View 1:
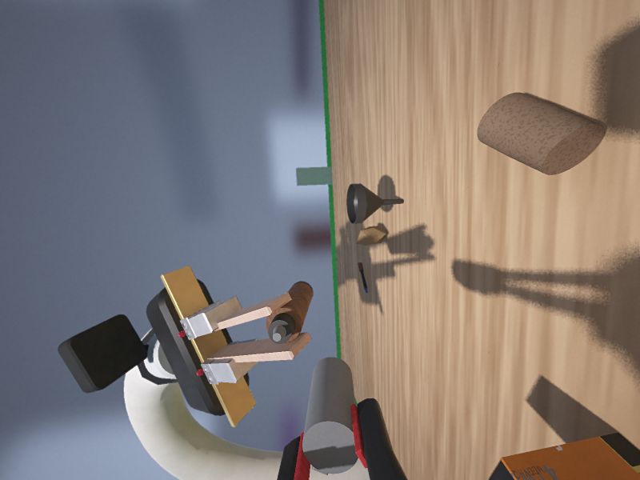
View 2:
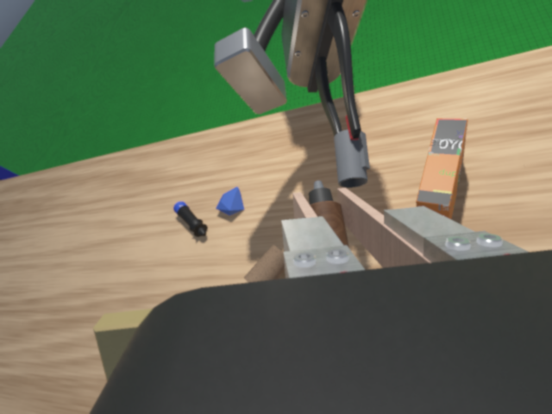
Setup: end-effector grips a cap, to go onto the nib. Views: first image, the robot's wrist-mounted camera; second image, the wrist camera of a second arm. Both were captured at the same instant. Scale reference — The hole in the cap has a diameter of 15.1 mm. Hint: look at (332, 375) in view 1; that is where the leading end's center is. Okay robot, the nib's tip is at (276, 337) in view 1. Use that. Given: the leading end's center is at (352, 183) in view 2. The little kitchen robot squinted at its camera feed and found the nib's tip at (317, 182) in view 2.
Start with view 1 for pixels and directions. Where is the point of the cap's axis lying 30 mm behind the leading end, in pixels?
(330, 441)
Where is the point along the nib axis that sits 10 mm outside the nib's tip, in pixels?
(271, 347)
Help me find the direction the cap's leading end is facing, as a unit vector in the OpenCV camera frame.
[0.09, -0.09, 0.99]
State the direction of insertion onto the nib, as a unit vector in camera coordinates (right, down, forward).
[0.06, 0.01, 1.00]
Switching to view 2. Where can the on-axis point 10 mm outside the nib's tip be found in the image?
(315, 166)
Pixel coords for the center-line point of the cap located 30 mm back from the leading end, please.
(348, 139)
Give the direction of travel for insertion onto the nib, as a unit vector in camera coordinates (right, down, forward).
[0.11, 0.93, -0.35]
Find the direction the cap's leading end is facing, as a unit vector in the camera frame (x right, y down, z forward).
[0.03, 0.95, -0.30]
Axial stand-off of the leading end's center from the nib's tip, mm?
5.0 mm
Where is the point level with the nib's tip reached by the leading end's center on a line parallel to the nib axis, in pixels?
(354, 190)
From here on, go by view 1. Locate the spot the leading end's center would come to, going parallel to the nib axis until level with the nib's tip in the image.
(332, 368)
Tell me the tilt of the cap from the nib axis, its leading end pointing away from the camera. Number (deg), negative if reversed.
-5.7
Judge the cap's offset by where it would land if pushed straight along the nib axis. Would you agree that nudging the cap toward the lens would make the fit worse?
No
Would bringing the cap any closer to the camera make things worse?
No
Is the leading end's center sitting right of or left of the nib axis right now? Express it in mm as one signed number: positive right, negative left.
+29.1
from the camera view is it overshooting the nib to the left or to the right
to the right
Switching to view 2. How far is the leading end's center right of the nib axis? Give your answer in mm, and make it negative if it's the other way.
+19.6
